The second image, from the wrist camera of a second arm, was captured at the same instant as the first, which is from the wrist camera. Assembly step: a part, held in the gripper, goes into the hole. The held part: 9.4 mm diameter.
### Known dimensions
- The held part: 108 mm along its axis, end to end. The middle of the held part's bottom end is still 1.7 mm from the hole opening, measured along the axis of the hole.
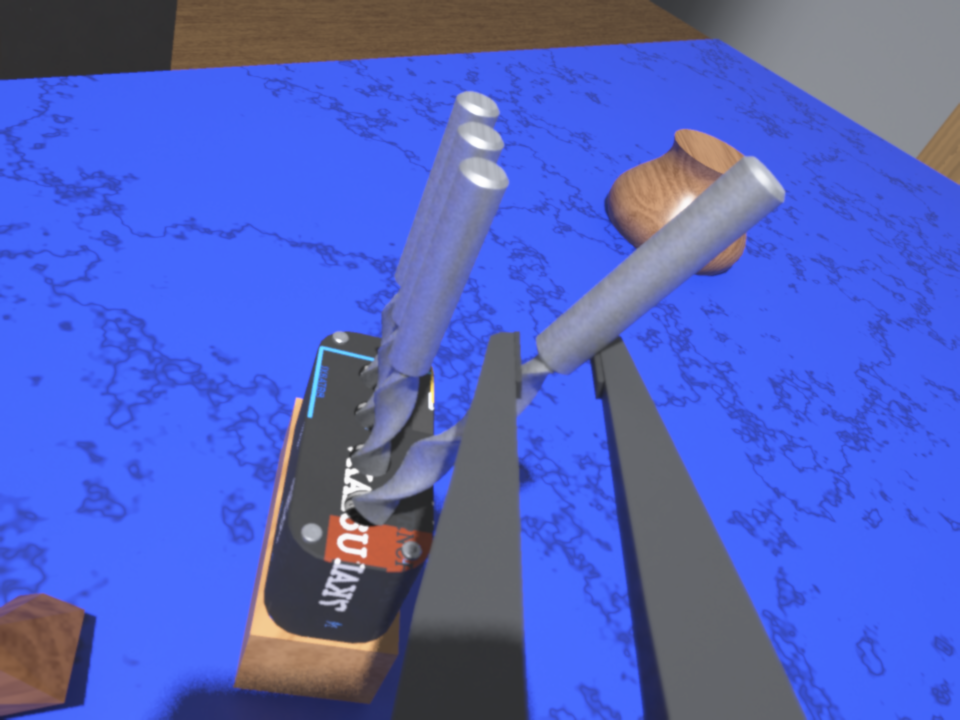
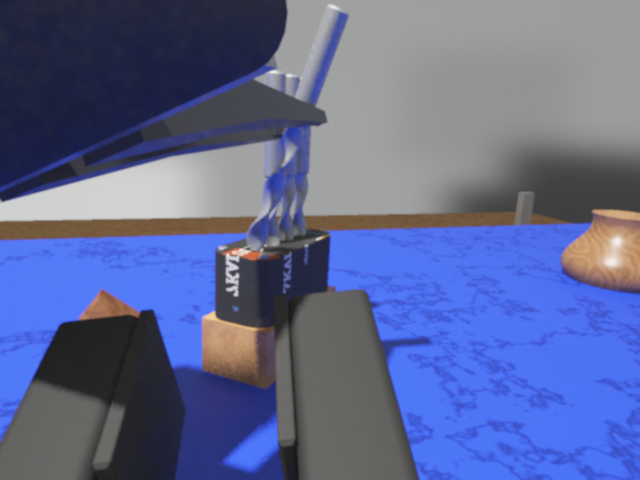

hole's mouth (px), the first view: (366, 507)
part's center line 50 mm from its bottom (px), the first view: (516, 386)

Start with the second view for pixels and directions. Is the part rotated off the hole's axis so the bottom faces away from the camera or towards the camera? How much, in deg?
away, 11.8°

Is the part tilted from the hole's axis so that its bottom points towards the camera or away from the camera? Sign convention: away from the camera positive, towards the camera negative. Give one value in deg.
11.8
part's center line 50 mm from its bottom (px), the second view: (289, 147)
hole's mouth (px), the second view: (255, 249)
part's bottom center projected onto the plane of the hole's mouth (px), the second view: (253, 250)
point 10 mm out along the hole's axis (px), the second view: (255, 228)
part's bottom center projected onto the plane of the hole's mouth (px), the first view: (366, 515)
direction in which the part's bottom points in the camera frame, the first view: [-0.64, 0.58, 0.50]
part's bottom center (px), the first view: (367, 511)
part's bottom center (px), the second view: (253, 246)
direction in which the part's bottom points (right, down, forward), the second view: [-0.36, 0.86, 0.36]

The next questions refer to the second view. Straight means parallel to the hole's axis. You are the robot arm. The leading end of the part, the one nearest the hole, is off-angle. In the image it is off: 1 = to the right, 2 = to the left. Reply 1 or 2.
2

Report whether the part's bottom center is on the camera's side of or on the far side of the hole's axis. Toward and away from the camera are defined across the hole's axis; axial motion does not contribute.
camera's side

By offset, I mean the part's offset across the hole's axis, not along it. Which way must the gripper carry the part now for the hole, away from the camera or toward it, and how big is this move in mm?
Away from the camera, 1.9 mm.

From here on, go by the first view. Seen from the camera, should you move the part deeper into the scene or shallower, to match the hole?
Deeper

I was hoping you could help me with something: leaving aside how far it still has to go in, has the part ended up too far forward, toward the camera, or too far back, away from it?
forward
